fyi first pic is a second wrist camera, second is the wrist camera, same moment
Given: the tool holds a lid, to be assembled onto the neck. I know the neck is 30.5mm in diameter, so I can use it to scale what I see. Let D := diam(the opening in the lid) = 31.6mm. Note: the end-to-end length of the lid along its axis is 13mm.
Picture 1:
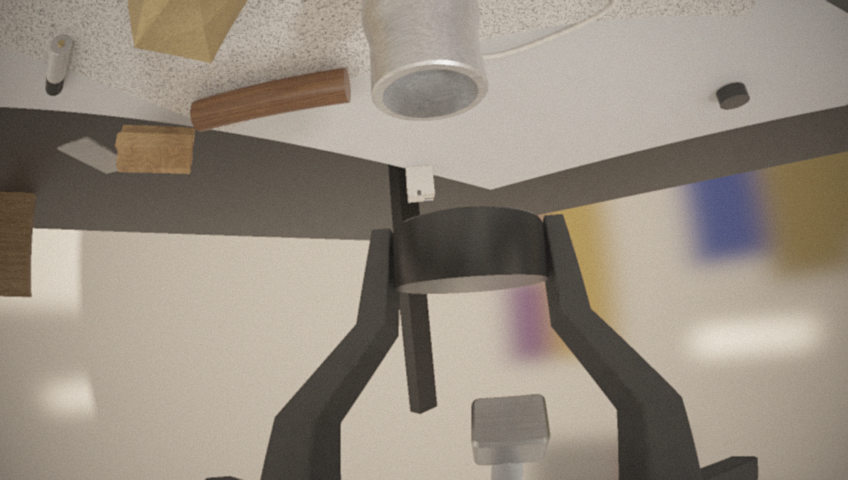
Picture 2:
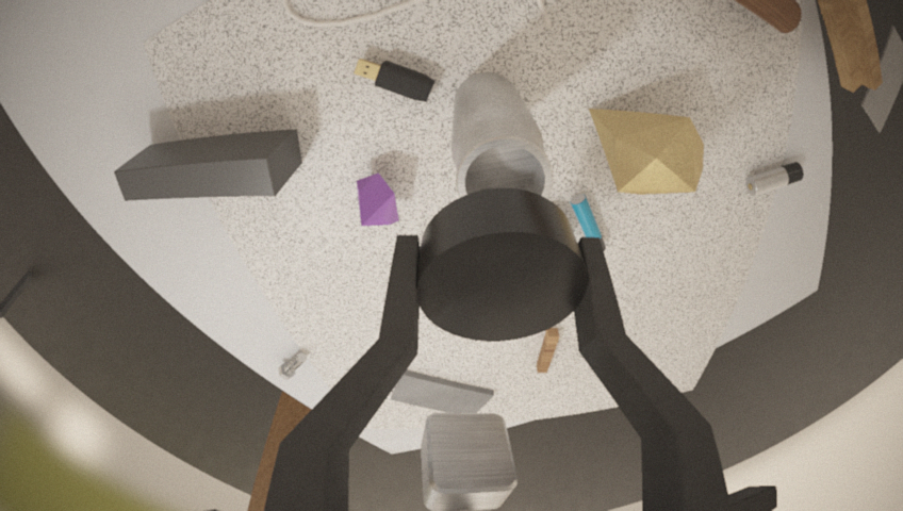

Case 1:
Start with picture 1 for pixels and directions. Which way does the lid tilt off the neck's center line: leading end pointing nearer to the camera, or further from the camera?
Further

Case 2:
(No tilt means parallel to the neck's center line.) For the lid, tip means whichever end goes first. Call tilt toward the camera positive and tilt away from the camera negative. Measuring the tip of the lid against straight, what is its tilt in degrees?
-7°

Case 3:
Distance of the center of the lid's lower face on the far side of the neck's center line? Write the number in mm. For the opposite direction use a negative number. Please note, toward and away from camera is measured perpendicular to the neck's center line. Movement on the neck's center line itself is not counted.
0.9

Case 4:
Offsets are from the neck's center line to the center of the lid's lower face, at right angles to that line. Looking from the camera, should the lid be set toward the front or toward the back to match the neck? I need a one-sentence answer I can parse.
It should be set toward the front.

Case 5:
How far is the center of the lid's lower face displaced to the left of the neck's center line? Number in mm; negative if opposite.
-5.3

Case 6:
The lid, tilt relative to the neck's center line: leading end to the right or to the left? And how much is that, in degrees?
2° right

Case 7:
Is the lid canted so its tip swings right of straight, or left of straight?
Right
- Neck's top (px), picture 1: (430, 96)
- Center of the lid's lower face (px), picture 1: (467, 230)
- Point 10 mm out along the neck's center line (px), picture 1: (434, 130)
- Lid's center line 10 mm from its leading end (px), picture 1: (470, 272)
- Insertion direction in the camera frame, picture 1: [-0.09, -0.99, 0.12]
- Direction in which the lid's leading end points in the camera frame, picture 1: [-0.04, -0.97, 0.24]
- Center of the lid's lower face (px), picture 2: (497, 250)
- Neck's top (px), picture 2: (505, 183)
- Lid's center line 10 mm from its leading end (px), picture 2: (502, 284)
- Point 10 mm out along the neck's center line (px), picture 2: (508, 199)
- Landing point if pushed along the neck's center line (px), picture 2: (488, 179)
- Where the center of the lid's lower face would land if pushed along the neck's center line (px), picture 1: (450, 95)

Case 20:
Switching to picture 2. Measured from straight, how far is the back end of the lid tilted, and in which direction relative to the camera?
7°, away from the camera

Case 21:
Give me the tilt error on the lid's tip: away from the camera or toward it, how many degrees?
Toward the camera, 7°
